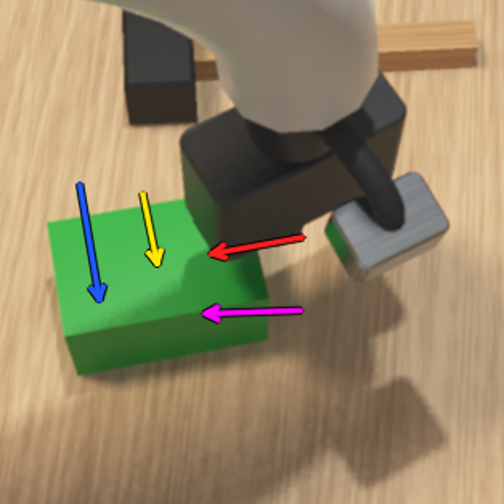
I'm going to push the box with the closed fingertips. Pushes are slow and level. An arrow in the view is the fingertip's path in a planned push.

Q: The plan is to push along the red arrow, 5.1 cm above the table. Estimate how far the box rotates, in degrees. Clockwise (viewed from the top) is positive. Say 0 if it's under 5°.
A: 0
